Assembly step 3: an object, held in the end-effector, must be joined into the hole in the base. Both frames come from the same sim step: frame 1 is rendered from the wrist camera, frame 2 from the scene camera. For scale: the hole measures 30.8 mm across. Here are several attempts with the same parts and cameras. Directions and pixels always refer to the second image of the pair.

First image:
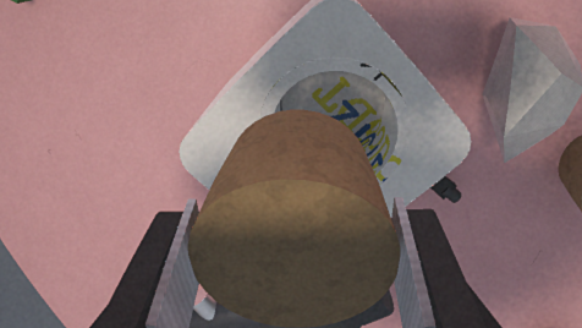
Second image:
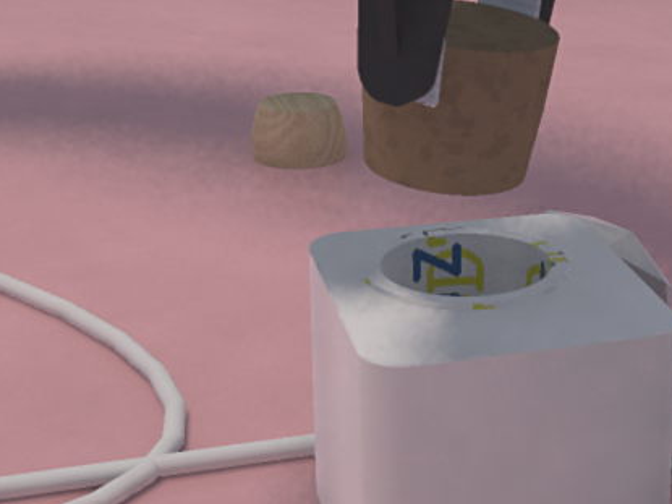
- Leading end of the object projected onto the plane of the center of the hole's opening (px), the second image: (445, 277)
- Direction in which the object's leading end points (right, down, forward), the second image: [-0.16, 0.93, 0.33]

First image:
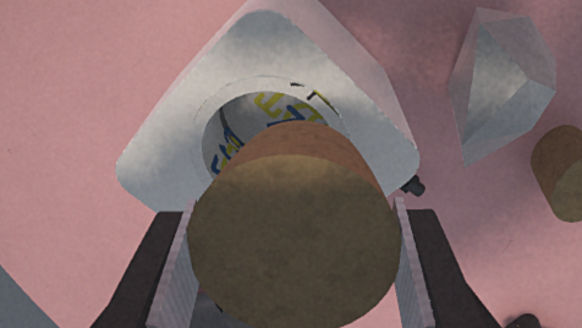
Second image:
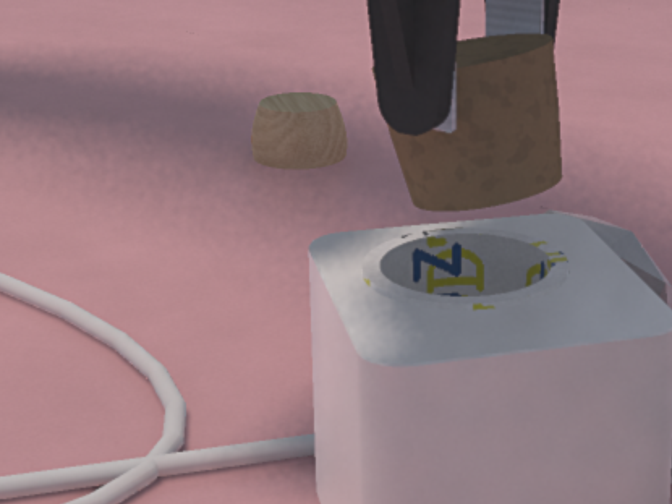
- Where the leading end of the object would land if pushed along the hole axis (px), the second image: (487, 250)
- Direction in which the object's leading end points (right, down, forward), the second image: [0.15, 0.96, 0.25]

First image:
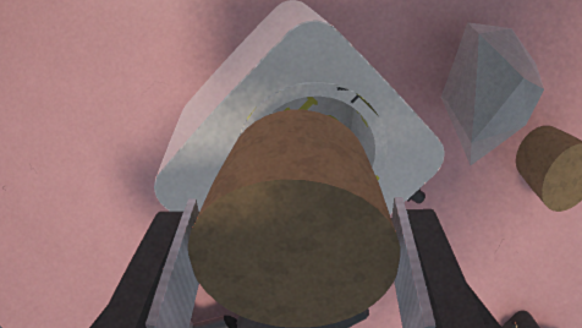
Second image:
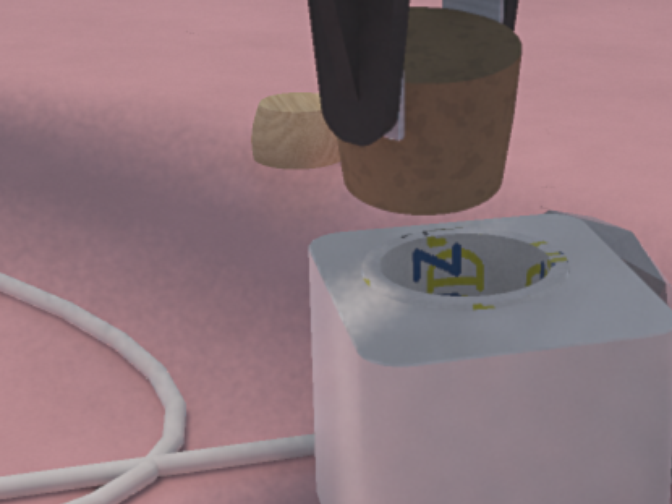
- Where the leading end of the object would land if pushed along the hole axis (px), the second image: (424, 267)
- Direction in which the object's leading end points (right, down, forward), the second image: [-0.08, 0.88, 0.47]
